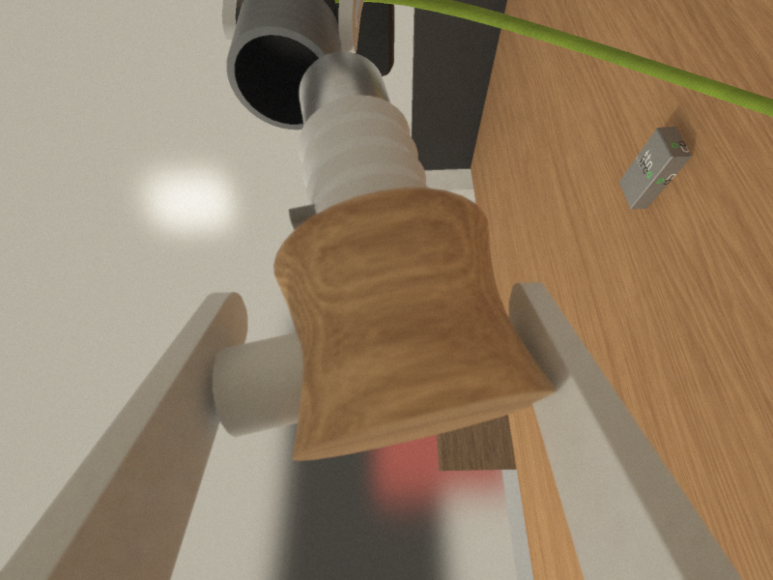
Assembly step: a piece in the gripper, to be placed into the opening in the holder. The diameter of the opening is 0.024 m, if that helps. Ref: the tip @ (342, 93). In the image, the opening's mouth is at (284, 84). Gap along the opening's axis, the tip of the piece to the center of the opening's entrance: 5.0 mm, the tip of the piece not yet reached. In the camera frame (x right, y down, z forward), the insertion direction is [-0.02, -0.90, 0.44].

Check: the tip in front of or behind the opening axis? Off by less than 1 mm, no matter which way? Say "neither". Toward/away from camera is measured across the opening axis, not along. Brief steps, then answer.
Tip at (342, 93), opening at (284, 84)
Gap along the axis ≈ 5.0 mm
Pushed straight in, it lands at (342, 80)
Its miss has a component of 18.8 px toward the viewer
Scale that way ≈ 3.63 px/mm
Offset = 18.8 / 3.63 = 5.2 mm
=> In front
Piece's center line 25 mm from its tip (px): (360, 167)
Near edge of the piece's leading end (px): (349, 52)
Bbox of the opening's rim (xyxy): [234, 35, 331, 124]
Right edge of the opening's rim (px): (331, 96)
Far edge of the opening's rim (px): (283, 123)
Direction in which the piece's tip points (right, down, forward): [-0.22, -0.88, 0.43]
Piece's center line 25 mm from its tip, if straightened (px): (337, 169)
